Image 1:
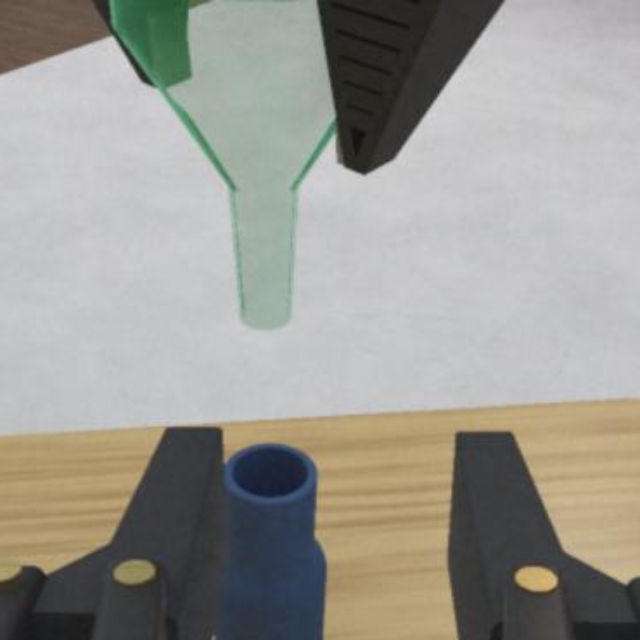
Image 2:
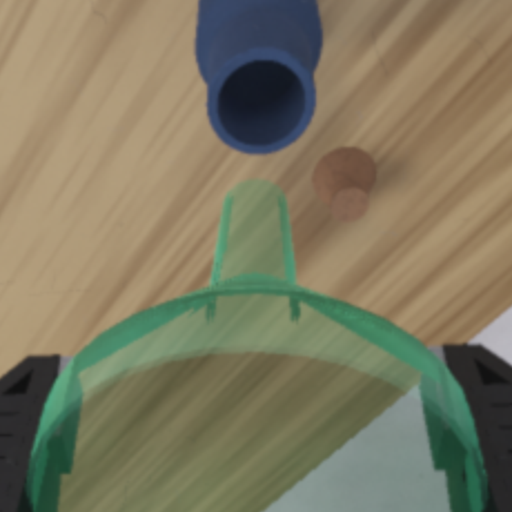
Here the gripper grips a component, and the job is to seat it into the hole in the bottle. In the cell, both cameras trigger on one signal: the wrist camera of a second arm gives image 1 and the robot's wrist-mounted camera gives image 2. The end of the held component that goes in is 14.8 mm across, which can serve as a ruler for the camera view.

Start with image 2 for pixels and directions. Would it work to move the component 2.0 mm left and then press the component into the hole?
Not yet. That move goes the wrong way. Shift the component 2.0 mm right. Then guide it straight in.
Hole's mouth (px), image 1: (270, 471)
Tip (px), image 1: (265, 316)
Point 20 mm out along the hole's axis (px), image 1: (270, 408)
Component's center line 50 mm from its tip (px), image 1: (262, 98)
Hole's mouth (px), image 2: (260, 104)
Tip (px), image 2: (254, 208)
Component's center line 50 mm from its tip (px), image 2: (251, 387)
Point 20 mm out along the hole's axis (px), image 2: (262, 146)
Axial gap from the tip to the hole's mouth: 44.7 mm
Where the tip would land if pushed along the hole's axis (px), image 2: (251, 104)
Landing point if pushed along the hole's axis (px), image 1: (265, 467)
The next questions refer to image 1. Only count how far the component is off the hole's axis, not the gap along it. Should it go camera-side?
Yes.
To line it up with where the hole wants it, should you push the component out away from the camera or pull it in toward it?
Pull in
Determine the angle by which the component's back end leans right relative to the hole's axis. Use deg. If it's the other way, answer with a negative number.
-1
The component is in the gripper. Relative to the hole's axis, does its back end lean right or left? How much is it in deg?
Left, 1 deg
